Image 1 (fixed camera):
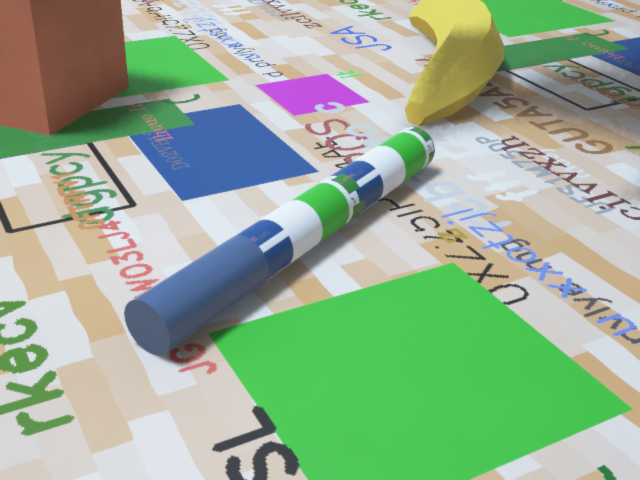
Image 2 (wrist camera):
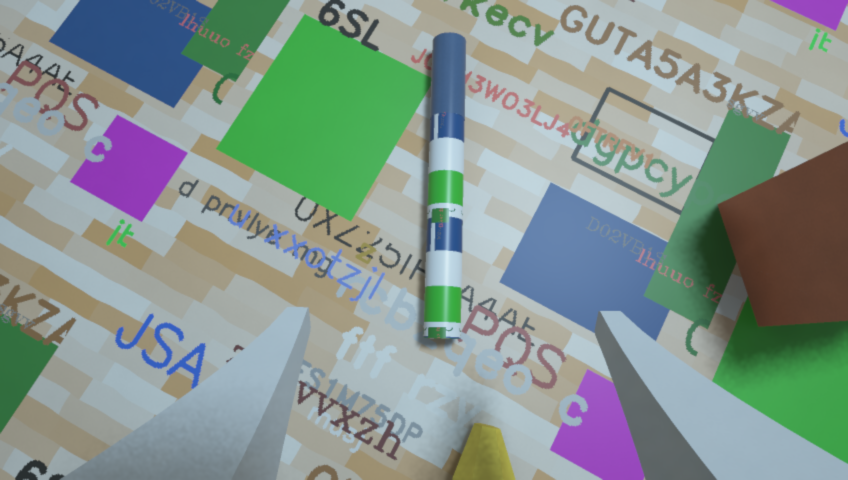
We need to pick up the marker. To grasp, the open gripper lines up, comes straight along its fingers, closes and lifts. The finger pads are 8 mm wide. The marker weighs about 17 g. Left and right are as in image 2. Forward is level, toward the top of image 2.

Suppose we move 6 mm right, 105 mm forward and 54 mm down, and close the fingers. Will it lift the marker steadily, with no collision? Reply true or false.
false

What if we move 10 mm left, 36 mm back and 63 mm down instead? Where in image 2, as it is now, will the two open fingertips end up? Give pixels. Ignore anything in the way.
[310, 424] and [521, 427]

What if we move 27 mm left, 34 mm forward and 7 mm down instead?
[228, 204] and [491, 208]

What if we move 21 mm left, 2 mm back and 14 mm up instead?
[215, 322] and [533, 326]

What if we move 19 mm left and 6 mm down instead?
[245, 318] and [522, 321]
